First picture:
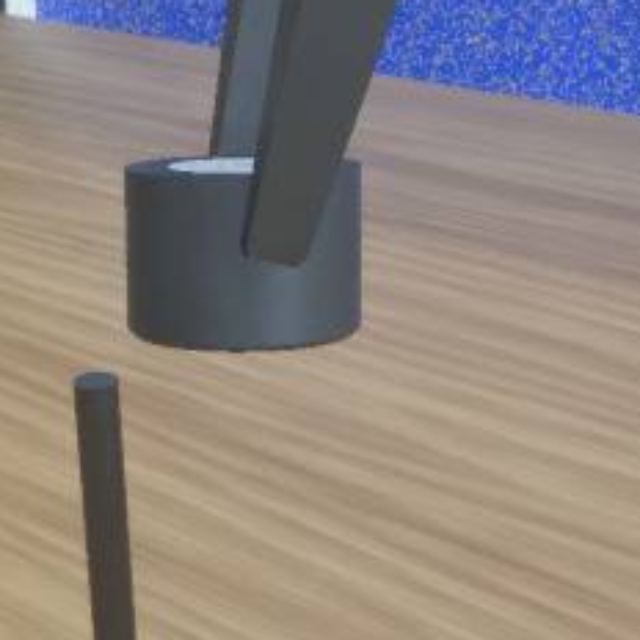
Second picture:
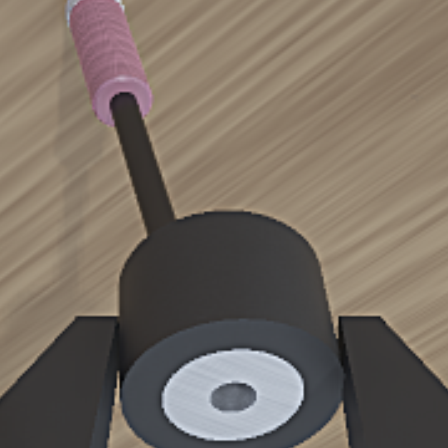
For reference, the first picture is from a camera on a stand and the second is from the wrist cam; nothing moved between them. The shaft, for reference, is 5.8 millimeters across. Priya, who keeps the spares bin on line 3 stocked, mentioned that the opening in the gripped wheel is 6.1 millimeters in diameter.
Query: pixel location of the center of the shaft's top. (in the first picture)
[95, 380]
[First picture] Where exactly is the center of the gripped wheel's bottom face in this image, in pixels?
[244, 330]
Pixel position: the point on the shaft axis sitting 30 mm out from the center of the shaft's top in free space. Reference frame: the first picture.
[78, 149]
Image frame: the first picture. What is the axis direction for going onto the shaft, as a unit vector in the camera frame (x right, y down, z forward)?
[0.07, 0.93, 0.35]
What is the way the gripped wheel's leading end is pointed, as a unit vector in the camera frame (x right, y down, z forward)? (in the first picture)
[0.03, 0.98, 0.19]
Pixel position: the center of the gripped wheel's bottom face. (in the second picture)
[220, 285]
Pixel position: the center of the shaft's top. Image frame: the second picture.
[198, 343]
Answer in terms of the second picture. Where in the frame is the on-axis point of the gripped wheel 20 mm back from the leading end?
[232, 394]
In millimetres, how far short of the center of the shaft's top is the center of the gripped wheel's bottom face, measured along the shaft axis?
6 mm
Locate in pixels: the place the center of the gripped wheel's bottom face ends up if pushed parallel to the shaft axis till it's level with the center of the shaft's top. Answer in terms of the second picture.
[210, 258]
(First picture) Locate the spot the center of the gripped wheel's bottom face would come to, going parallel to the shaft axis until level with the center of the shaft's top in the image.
[245, 372]
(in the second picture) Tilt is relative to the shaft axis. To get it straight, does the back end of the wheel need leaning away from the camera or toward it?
Away from the camera
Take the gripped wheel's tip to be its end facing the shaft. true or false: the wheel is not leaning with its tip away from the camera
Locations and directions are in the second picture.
false
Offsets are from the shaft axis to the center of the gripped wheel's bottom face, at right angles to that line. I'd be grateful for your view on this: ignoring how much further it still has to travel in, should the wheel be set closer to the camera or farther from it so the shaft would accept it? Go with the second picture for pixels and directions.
farther
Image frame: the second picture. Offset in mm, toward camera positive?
18 mm
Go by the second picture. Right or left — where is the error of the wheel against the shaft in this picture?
Right
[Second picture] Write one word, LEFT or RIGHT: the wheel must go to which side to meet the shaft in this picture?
LEFT
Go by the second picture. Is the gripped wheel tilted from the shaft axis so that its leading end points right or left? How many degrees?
Right, 8.8°
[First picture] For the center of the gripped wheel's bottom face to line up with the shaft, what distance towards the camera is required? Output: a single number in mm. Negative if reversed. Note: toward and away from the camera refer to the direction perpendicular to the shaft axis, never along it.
0
